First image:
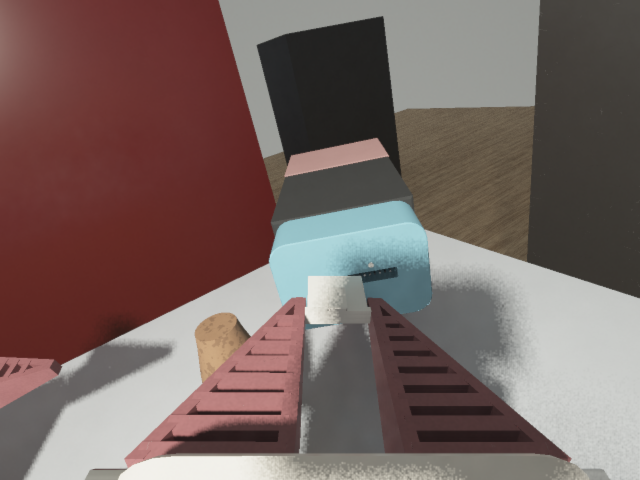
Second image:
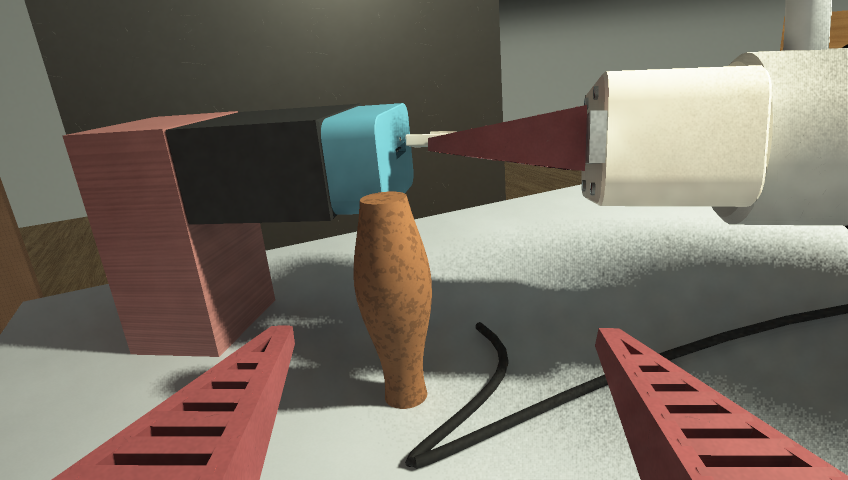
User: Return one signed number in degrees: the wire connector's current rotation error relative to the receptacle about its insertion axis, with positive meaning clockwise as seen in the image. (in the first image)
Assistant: 12
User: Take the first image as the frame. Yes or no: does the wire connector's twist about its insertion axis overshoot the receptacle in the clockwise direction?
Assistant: Yes
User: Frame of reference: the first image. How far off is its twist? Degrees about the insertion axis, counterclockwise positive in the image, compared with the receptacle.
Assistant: -12
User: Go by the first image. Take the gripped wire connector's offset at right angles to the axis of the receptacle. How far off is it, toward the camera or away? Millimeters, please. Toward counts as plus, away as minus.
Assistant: +5 mm
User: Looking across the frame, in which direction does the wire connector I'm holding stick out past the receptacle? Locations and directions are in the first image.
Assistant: To the left.
